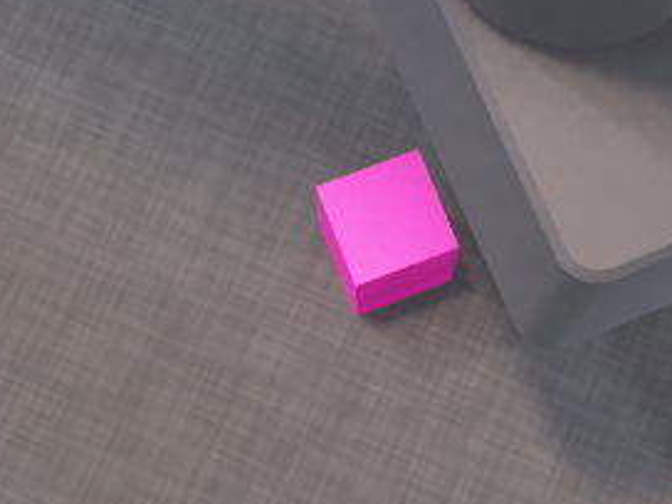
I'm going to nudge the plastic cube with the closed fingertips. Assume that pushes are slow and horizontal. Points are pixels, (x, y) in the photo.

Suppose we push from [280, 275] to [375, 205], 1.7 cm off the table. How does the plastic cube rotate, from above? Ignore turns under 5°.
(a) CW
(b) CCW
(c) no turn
a

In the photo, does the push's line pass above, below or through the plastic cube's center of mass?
Above it

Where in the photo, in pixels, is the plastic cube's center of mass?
[386, 236]

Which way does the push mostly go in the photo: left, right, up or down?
right
